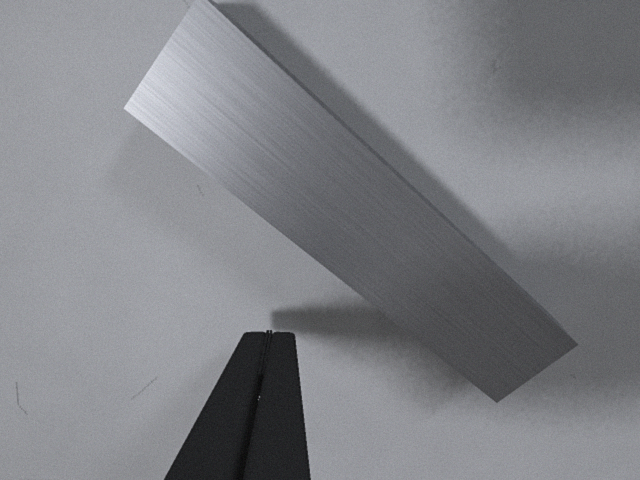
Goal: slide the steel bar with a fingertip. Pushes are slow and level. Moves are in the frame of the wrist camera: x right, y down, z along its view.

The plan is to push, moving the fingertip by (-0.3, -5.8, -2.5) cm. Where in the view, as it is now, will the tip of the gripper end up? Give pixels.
(239, 97)

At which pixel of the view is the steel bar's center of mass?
(375, 230)

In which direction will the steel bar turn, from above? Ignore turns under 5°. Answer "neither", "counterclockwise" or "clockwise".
clockwise

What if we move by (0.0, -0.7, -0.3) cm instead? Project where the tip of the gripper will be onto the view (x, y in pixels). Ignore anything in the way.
(268, 316)

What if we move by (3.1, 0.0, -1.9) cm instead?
(392, 359)
